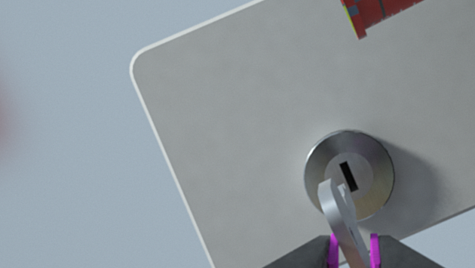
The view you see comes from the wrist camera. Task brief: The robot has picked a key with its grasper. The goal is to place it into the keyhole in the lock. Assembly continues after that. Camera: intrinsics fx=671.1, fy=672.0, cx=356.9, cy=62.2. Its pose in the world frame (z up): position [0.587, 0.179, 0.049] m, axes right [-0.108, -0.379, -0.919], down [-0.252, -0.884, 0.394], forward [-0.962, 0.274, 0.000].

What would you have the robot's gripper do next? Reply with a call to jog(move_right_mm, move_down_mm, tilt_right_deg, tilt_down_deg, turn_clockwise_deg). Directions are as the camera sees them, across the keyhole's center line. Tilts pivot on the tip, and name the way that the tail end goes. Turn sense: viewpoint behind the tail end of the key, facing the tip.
jog(0.9, -1.6, -1, -1, 2)
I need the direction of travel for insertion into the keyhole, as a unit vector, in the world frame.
[-0.96, 0.27, 0.00]
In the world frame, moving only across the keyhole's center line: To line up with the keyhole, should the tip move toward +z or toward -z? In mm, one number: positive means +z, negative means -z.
-1.5
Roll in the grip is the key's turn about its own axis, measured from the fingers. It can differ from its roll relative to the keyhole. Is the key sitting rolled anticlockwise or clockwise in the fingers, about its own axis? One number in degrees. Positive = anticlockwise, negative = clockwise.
25.6
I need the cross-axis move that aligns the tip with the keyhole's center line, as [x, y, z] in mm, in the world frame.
[0.3, 1.1, -1.5]
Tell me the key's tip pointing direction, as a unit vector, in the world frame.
[-0.96, 0.29, 0.02]
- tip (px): (345, 191)
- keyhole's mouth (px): (348, 176)
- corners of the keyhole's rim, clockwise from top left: (338, 164), (346, 160), (359, 189), (351, 192)
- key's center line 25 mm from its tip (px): (345, 212)
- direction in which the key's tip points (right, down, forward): [-0.03, -0.01, 1.00]
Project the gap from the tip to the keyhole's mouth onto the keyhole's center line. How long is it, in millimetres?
Hard to tell when looking along the axis: about 5 to 27 mm. A side view would settle it.
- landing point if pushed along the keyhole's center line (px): (345, 182)
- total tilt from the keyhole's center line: 1.6 degrees
